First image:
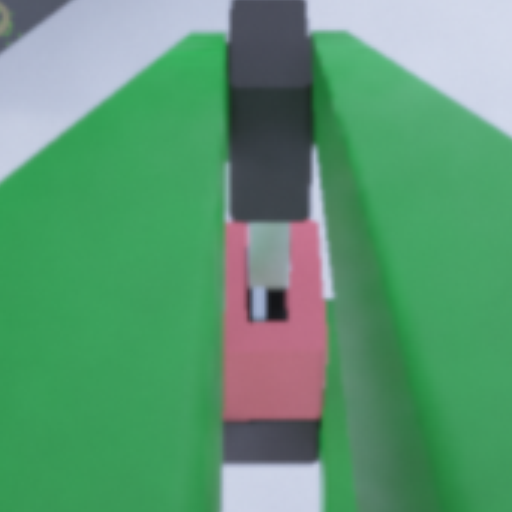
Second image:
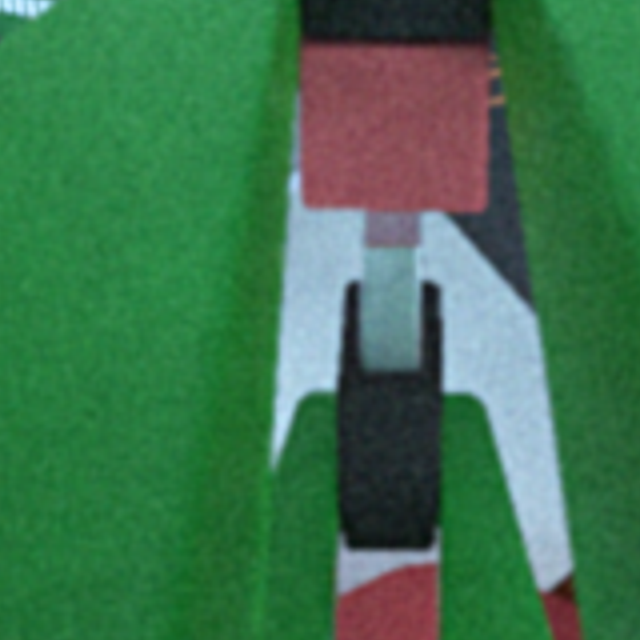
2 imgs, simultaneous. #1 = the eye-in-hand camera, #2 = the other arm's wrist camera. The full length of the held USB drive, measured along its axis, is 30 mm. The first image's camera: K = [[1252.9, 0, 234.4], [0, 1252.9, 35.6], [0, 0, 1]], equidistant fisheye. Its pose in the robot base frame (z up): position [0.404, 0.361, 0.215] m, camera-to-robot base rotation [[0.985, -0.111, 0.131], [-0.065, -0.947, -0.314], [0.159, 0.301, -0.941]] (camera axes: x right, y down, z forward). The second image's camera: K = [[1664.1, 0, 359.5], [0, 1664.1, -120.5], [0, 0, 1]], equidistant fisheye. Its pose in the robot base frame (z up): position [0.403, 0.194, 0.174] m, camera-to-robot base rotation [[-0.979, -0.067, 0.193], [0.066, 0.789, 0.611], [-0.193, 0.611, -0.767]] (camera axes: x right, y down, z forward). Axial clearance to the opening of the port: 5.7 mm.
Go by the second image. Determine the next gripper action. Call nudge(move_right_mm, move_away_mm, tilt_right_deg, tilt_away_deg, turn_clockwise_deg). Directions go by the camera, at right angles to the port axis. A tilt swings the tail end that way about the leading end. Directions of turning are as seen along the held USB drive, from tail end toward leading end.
nudge(0.1, 0.1, 0, 0, 0)
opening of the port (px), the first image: (266, 282)
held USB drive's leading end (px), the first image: (268, 250)
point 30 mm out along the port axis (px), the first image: (268, 83)
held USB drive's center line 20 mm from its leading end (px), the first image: (269, 117)
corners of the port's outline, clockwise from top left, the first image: (245, 245), (285, 244), (288, 322), (246, 323)
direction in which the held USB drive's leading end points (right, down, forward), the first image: [0.01, 0.80, 0.60]
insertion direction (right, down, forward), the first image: [0.01, 0.80, 0.60]
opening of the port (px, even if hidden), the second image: (395, 142)
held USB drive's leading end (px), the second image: (392, 205)
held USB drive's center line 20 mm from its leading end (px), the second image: (390, 406)
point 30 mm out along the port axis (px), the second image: (392, 444)
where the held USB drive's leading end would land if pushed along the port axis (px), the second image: (393, 142)
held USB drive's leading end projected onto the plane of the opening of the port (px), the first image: (267, 283)
